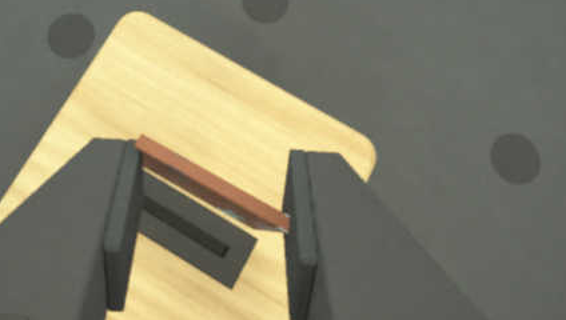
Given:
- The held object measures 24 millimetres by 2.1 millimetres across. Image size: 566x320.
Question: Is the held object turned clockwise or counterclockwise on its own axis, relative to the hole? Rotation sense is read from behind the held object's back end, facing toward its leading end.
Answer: Counterclockwise
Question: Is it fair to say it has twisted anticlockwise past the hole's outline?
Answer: Yes
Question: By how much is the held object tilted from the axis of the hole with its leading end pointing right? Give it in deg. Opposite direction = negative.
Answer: -3
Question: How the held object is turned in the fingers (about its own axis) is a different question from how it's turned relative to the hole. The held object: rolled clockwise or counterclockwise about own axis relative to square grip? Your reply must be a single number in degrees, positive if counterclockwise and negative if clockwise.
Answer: -25
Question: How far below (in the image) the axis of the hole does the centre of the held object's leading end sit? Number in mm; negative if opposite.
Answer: -5
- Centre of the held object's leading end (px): (198, 192)
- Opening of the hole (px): (172, 219)
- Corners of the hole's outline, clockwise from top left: (122, 181), (230, 247), (223, 259), (115, 192)
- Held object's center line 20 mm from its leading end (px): (207, 186)
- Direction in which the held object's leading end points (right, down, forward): [-0.06, 0.30, 0.95]
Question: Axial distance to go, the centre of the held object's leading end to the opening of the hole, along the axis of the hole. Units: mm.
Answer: Unclear when looking along the axis: probably 3 to 17 mm. A side view would settle it.
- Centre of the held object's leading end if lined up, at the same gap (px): (171, 219)
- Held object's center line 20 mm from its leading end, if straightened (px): (200, 186)
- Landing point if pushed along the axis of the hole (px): (198, 193)
